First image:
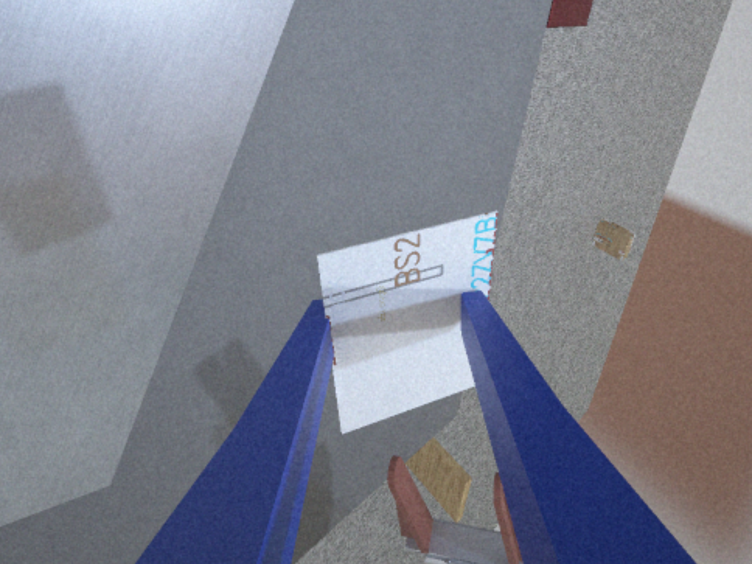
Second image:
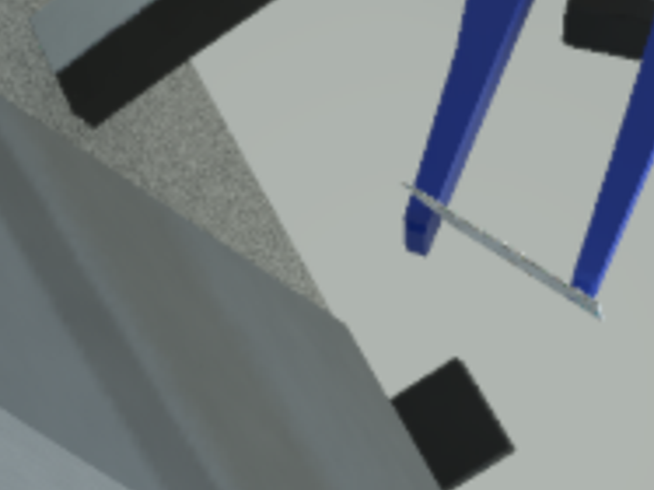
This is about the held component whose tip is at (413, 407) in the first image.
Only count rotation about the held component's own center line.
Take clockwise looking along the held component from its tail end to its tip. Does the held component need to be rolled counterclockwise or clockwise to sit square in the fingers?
Clockwise
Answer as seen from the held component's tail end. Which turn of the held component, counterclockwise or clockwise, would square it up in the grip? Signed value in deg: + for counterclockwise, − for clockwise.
-16
